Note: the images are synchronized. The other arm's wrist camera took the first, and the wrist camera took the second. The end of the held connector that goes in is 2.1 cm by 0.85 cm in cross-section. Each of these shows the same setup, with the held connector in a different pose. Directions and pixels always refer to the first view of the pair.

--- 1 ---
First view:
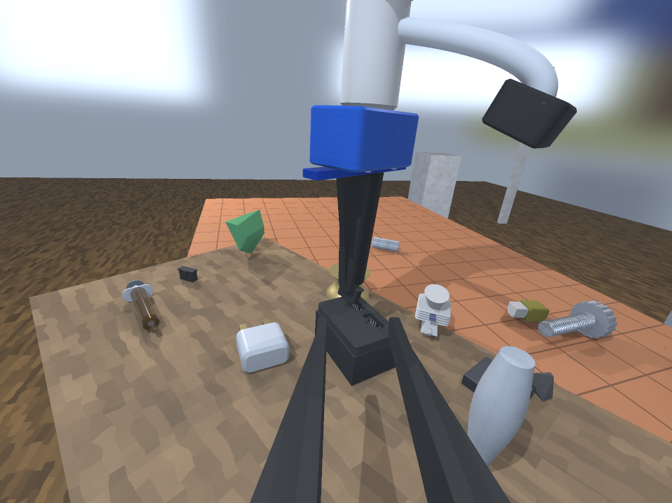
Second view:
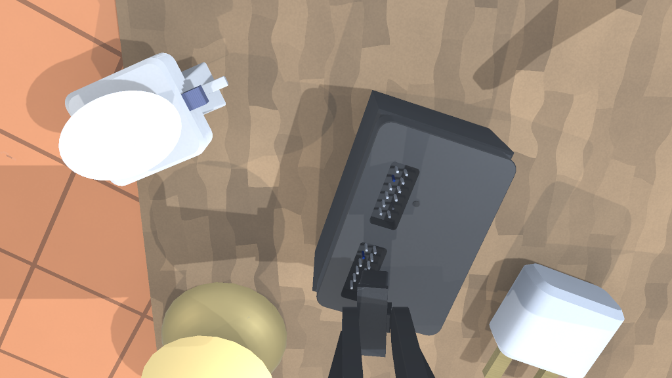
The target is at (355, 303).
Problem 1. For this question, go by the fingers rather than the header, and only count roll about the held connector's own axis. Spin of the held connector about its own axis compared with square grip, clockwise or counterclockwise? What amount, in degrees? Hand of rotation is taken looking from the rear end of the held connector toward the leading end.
Clockwise, 0.5°

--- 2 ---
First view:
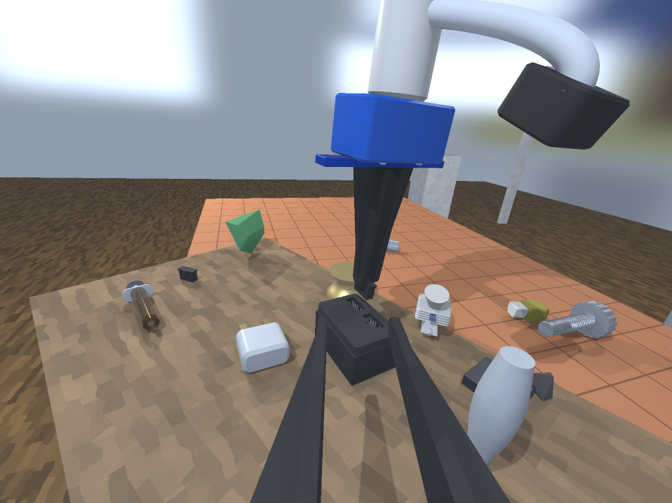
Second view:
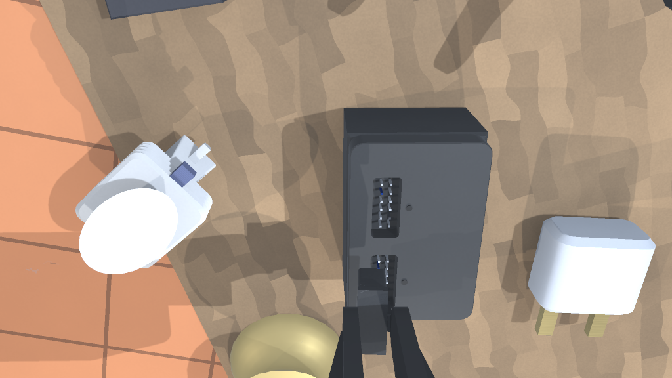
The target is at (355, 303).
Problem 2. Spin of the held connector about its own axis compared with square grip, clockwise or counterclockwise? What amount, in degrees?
Clockwise, 0.1°

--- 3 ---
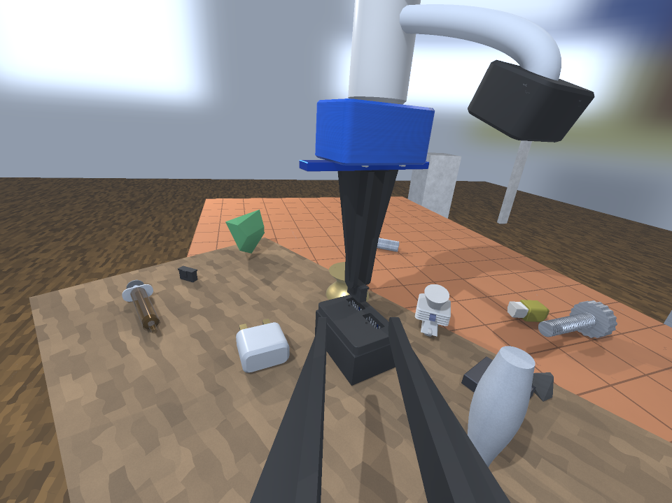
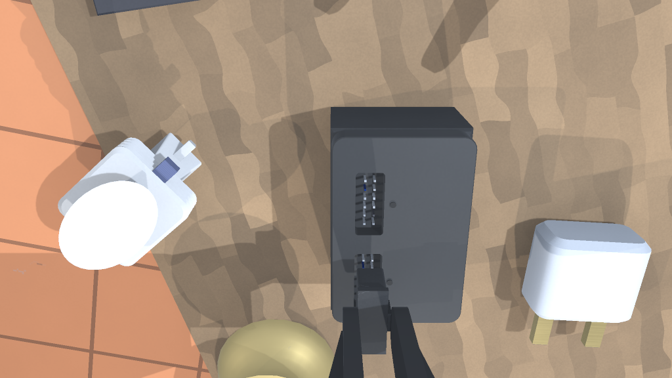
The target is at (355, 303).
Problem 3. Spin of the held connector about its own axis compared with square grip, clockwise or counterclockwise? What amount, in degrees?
0.0°

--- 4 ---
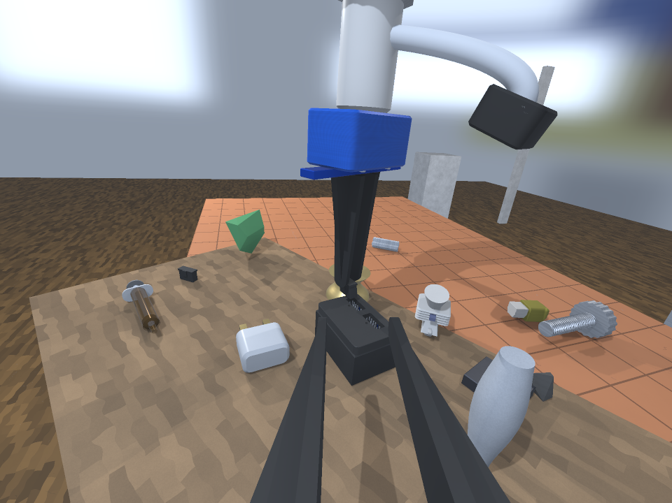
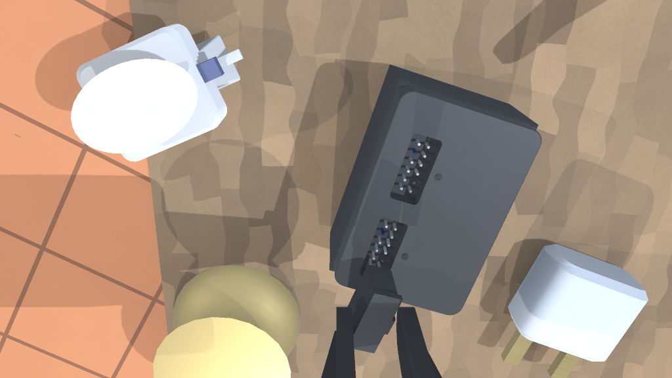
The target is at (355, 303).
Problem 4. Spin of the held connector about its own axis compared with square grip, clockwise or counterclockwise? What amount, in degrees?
Clockwise, 19.8°
